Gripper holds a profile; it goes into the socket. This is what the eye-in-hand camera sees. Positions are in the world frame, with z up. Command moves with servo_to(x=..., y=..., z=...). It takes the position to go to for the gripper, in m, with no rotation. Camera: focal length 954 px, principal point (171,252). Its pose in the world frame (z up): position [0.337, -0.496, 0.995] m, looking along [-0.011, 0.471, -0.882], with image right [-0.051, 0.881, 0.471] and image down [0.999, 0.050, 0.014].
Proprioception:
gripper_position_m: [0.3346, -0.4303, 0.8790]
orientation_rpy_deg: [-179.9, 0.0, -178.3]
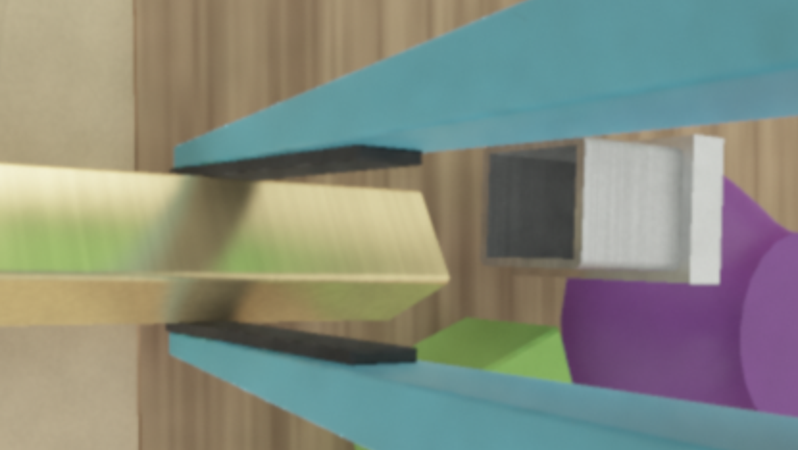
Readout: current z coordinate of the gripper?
0.8790 m
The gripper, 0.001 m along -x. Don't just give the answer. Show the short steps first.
Now at [0.3346, -0.4303, 0.8790]
Move by [-0.0010, 0.0000, 0.0000]
x: 0.3346 - 0.0010 = 0.3336
y: -0.4303 + 0.0000 = -0.4303
z: 0.8790 + 0.0000 = 0.8790
Final answer: servo_to(x=0.3336, y=-0.4303, z=0.8790)
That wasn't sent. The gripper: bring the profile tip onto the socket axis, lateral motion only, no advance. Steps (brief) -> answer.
Now at [0.3346, -0.4303, 0.8790]
Move by [-0.0086, -0.0002, 0.0079]
x: 0.3346 - 0.0086 = 0.3260
y: -0.4303 - 0.0002 = -0.4305
z: 0.8790 + 0.0079 = 0.8869
Final answer: servo_to(x=0.3260, y=-0.4305, z=0.8869)
